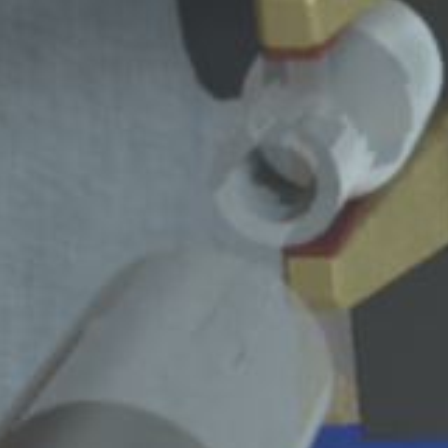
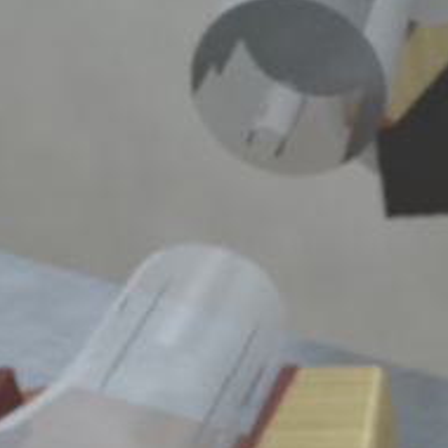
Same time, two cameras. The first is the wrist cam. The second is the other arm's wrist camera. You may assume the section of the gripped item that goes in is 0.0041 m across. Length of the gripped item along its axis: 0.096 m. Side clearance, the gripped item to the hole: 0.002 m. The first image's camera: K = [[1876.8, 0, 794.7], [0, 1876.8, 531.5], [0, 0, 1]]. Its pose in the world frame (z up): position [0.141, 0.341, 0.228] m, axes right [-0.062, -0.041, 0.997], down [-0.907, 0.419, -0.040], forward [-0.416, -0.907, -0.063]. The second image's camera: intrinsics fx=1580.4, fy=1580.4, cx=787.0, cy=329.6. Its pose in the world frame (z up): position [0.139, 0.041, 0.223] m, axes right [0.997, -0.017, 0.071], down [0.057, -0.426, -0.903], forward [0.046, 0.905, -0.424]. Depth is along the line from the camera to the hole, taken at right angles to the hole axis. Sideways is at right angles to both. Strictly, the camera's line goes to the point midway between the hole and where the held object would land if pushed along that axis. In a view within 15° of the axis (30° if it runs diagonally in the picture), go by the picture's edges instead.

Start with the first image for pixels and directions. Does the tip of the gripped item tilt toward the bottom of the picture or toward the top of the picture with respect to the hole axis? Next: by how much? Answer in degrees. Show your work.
Tip at [259, 278]
20 mm back along its center line: [196, 383]
If it were straight, that would be at [210, 352]
The difference has a component of 31.6 px toward the bottom of the picture
At about 12.26 px/mm, that's 31.6 / 12.26 = 2.6 mm
Its rear end leans asin(2.6 / 20) = 7° that way, so its tip points toward the top of the picture
Answer: Up, 7°
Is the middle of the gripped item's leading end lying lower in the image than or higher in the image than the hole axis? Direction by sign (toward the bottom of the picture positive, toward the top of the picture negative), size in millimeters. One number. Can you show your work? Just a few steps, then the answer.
Tip at [259, 278], hole at [276, 183]
Gap along the axis ≈ 26.2 mm
Pushed straight in, it lands at [309, 202]
Its miss has a component of 19.1 px toward the bottom of the picture
Scale that way ≈ 9.94 px/mm
Offset = 19.1 / 9.94 = 1.9 mm
Answer: 1.9
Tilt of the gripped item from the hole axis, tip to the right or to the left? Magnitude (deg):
Right, 4°
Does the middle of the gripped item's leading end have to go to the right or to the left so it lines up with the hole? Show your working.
Tip at [259, 278], hole at [276, 183]
Gap along the axis ≈ 26.2 mm
Pushed straight in, it lands at [309, 202]
Its miss has a component of 31.5 px to the right
Scale that way ≈ 10.17 px/mm
Offset = 31.5 / 10.17 = 3.1 mm
Answer: Left
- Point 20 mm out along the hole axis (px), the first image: [235, 238]
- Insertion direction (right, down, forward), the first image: [-0.07, -0.41, 0.91]
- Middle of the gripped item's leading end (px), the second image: [265, 143]
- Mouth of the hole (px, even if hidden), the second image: [208, 312]
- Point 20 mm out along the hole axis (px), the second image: [274, 202]
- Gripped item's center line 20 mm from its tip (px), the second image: [294, 77]
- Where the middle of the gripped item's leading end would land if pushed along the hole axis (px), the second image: [177, 279]
